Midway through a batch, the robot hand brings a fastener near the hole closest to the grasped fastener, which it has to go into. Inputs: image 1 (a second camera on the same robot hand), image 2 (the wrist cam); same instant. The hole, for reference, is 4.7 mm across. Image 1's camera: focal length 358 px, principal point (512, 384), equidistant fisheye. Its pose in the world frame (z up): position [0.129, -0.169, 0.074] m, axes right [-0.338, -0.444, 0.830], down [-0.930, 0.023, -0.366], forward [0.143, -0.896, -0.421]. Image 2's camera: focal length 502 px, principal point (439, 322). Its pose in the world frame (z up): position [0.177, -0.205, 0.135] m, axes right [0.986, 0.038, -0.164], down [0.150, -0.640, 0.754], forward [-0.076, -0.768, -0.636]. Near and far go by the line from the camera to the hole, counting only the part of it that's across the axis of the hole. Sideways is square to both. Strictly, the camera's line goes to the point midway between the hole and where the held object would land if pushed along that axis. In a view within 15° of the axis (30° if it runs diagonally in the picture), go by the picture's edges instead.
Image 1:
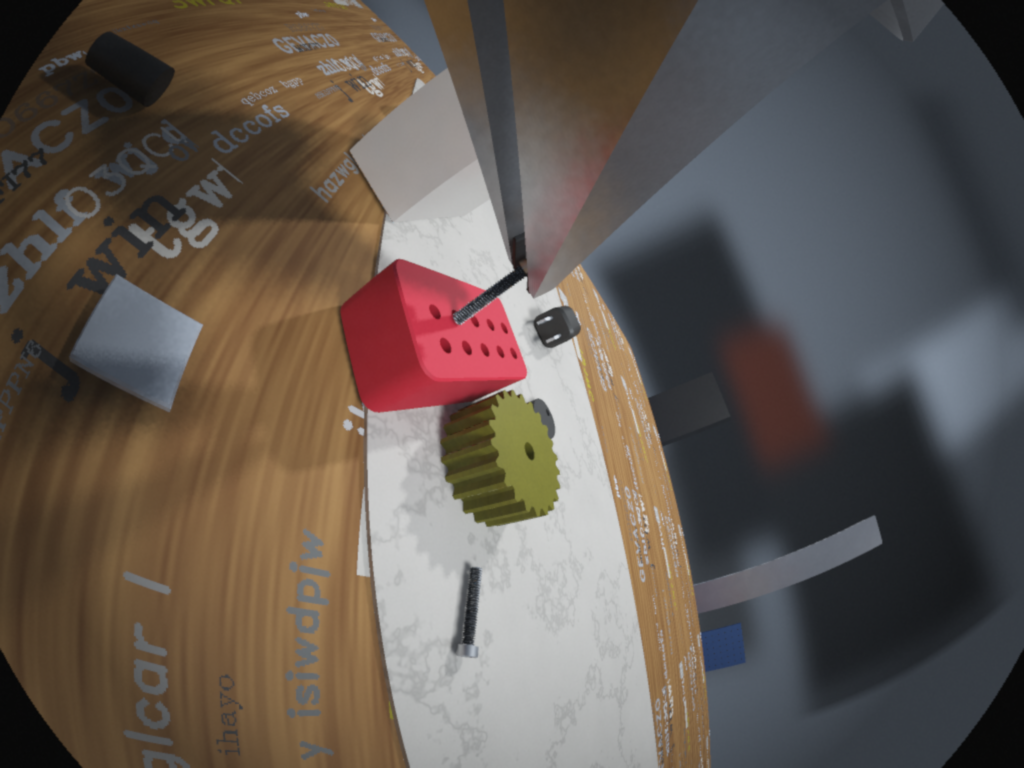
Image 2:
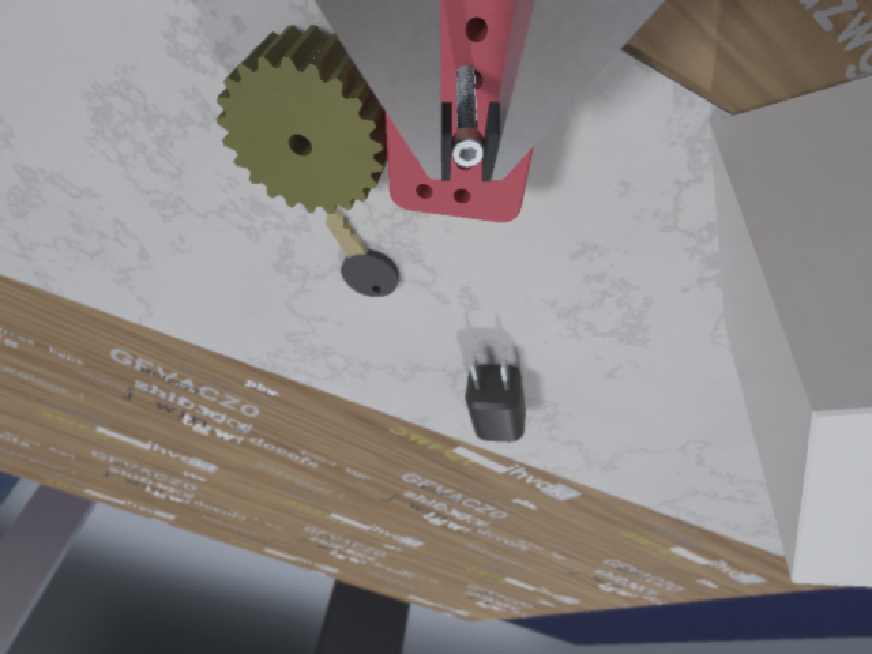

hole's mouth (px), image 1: (456, 316)
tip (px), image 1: (456, 320)
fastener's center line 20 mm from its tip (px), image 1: (511, 279)
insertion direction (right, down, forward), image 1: [-0.83, 0.37, 0.42]
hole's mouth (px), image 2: (472, 80)
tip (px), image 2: (465, 73)
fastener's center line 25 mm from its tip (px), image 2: (467, 143)
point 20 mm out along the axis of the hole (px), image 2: (459, 126)
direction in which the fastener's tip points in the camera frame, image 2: [0.01, -0.81, 0.59]
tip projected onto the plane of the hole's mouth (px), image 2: (465, 72)
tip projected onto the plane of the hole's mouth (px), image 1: (455, 320)

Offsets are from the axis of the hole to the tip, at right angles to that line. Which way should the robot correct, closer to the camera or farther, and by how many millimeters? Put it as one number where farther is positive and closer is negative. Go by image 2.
+1.1 mm

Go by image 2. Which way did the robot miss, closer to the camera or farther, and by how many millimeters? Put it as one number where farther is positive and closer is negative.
-1.1 mm

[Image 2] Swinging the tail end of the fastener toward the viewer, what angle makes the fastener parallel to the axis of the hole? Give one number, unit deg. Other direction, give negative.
2

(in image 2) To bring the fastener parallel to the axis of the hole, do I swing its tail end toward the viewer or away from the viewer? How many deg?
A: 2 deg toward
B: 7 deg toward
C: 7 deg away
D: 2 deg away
A

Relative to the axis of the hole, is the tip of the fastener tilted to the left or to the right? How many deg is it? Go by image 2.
left, 9 deg

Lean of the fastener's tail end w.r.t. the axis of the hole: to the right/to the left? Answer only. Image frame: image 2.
right

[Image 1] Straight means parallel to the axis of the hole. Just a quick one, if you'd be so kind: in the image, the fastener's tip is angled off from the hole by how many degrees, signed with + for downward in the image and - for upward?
+6°
